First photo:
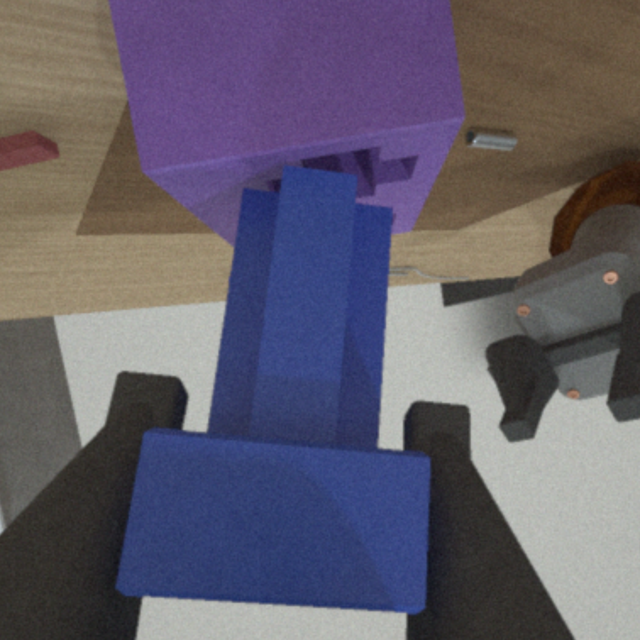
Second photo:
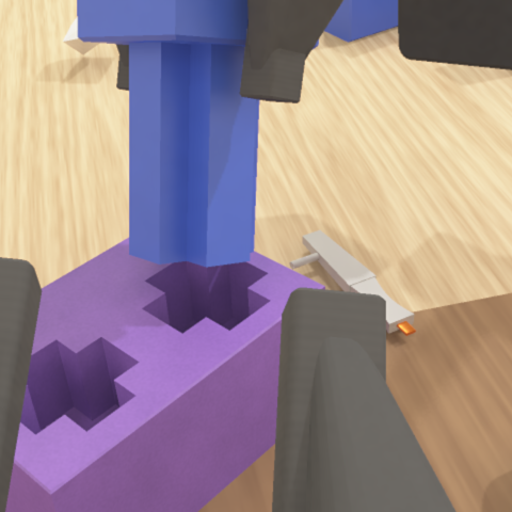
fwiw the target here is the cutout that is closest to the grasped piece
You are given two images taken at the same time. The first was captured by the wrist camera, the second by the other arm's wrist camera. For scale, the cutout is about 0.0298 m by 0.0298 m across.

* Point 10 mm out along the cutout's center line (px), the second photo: (202, 257)
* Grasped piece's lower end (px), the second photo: (192, 253)
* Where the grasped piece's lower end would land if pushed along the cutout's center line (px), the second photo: (195, 276)
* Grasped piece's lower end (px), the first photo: (317, 218)
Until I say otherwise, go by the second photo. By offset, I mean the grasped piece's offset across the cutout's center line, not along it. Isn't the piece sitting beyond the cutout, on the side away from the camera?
Yes
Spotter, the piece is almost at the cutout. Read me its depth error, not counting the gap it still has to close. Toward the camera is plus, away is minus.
-6.2 mm
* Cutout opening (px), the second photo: (206, 290)
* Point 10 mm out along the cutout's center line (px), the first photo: (350, 229)
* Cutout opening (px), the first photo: (342, 180)
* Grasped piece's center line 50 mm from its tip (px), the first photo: (291, 464)
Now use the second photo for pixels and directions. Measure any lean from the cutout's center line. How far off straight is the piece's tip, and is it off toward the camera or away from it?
24°, toward the camera
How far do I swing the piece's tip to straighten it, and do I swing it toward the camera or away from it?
24°, away from the camera
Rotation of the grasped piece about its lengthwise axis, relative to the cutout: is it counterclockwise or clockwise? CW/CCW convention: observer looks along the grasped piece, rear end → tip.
Clockwise
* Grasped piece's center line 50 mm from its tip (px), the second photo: (196, 41)
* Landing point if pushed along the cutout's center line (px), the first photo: (311, 181)
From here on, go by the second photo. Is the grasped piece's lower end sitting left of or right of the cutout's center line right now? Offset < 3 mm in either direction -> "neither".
neither
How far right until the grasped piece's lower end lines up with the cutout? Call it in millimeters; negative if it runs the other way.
+2.3
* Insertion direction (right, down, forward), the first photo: [-0.16, -0.98, -0.10]
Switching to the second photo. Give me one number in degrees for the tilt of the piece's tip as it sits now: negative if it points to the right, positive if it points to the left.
+7°
